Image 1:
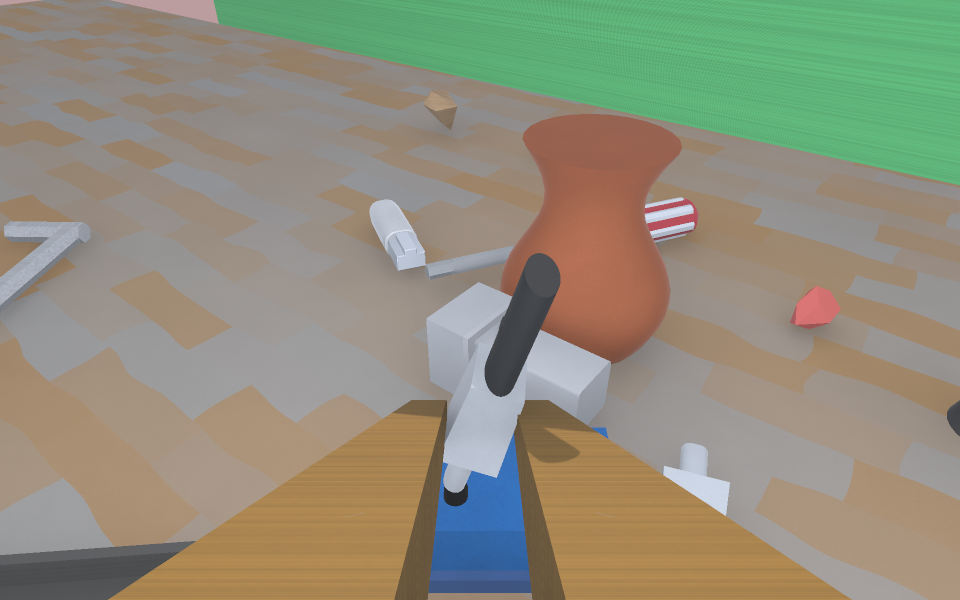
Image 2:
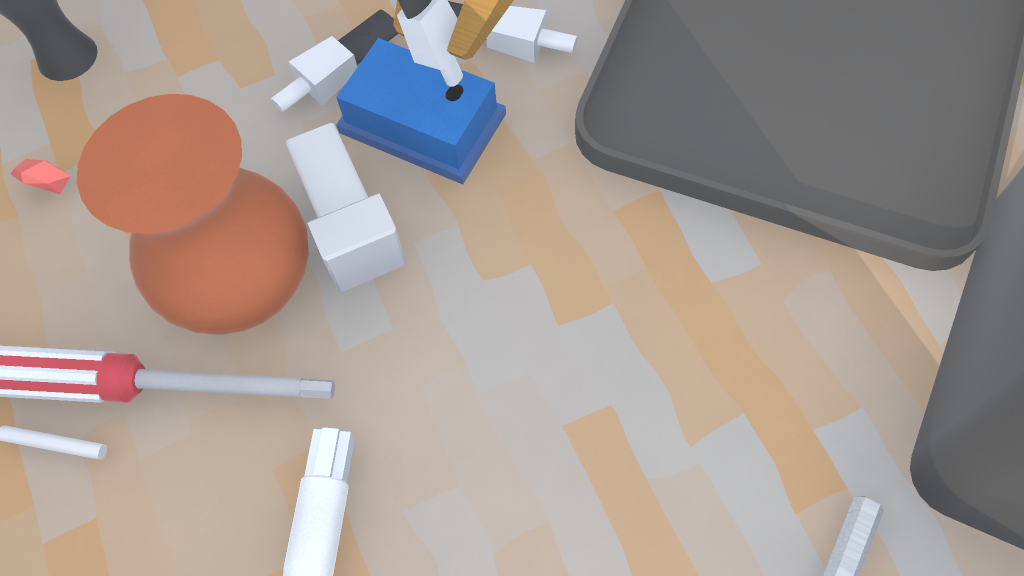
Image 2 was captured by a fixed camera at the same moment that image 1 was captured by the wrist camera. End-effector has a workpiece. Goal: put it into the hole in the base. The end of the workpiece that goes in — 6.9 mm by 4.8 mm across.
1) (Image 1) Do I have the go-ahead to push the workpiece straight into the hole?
Not yet. Swing the workpiece's top 16.4° left and 2.3° away from the camera, pivoting on its tip. Twist it 6.6° counterclockwise, as seen from its top. Move the workpiece 1 mm away from the camera. Then push it straight in.

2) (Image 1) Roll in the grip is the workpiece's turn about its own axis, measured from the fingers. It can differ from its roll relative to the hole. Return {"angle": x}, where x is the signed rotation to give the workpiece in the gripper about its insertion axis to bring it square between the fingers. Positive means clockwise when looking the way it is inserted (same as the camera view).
{"angle": -6.8}

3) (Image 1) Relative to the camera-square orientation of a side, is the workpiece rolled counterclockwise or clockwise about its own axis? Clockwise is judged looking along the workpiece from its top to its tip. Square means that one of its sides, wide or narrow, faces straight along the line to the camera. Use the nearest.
Counterclockwise
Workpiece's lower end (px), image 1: [454, 479]
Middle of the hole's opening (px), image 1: [455, 492]
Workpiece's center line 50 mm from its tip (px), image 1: [530, 301]
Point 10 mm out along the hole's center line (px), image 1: [454, 462]
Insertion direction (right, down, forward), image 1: [0.00, 0.82, 0.57]
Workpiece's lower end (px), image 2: [454, 79]
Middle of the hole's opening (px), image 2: [454, 92]
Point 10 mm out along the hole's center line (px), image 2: [451, 74]
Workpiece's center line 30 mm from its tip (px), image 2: [423, 12]
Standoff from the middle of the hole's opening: 6 mm
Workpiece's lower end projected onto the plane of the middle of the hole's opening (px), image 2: [456, 90]
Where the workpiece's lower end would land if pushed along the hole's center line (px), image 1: [454, 496]
